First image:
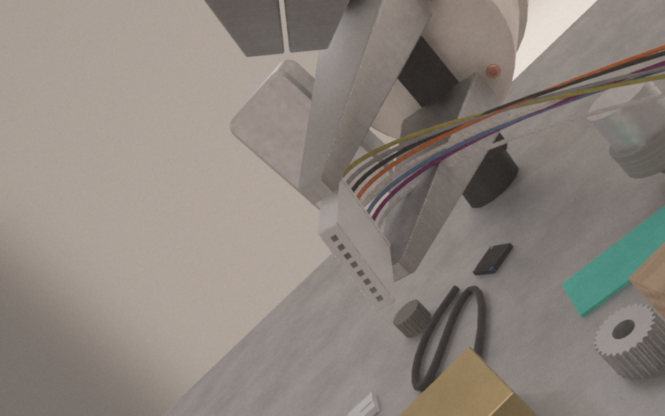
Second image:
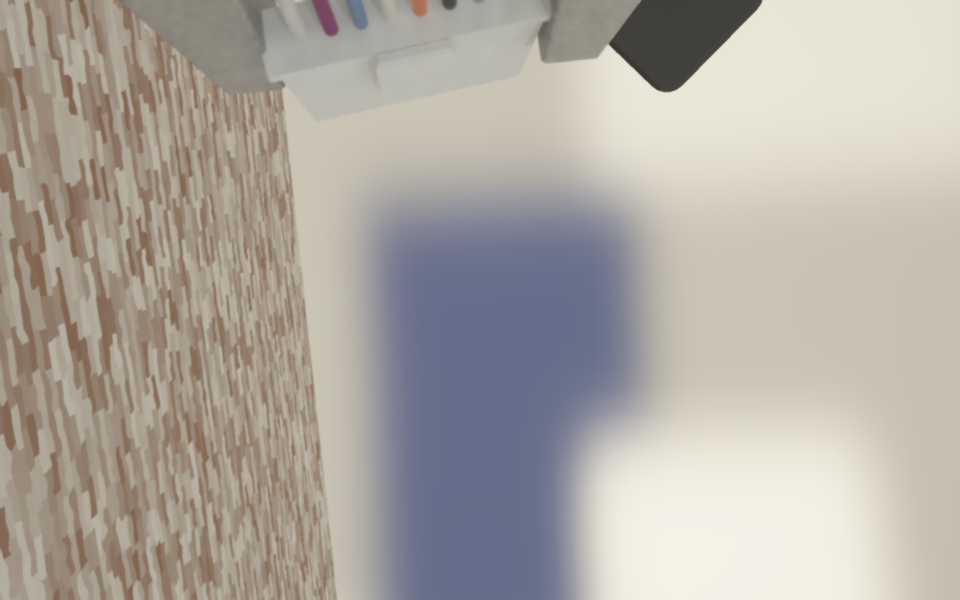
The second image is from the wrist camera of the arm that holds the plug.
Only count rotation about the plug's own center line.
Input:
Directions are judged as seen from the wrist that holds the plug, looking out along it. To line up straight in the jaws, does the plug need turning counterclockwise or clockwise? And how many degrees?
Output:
7 degrees clockwise
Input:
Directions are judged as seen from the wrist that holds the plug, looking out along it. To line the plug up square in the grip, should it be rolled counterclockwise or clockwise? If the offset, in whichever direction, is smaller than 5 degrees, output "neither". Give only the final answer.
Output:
clockwise
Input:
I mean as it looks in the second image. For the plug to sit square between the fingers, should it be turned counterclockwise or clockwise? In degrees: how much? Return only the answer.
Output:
7 degrees clockwise
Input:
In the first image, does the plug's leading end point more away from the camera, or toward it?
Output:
toward
